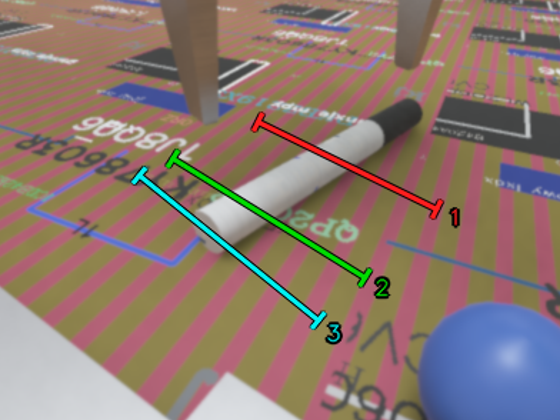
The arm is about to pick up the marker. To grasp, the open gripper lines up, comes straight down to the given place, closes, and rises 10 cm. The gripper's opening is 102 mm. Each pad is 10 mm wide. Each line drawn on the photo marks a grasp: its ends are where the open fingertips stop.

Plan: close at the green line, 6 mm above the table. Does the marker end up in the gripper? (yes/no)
yes
